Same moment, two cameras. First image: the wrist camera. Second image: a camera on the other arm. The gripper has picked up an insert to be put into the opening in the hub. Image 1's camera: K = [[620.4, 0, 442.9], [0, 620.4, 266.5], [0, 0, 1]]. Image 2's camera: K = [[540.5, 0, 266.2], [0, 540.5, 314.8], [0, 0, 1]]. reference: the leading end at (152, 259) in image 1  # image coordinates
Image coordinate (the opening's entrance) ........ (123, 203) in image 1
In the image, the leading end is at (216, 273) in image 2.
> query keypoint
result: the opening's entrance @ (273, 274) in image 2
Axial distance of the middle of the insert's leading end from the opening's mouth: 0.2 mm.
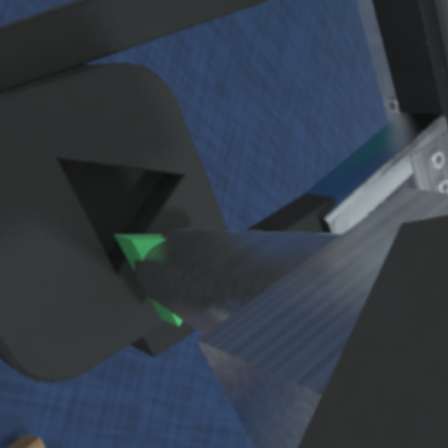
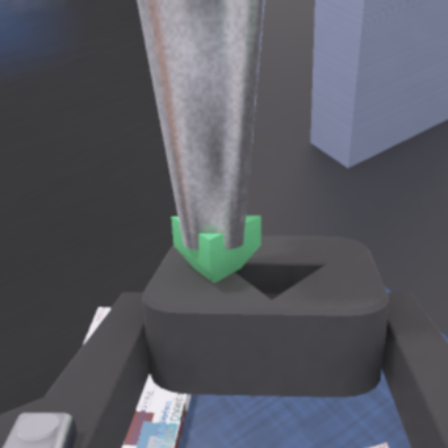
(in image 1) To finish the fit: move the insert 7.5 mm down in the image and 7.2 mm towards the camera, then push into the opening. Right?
No. That move goes the wrong way. Twist the insert 2° clockwise, as seen from its back end. Move the insert 7.5 mm up in the image and 7.2 mm towards the camera. Then slide it straight in.
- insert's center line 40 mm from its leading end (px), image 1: (311, 310)
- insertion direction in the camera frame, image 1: [-0.79, -0.17, 0.59]
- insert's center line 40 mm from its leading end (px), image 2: (204, 23)
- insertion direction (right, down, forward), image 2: [0.00, 0.90, 0.43]
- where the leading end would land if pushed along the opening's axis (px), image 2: (216, 273)
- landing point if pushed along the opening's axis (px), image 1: (151, 258)
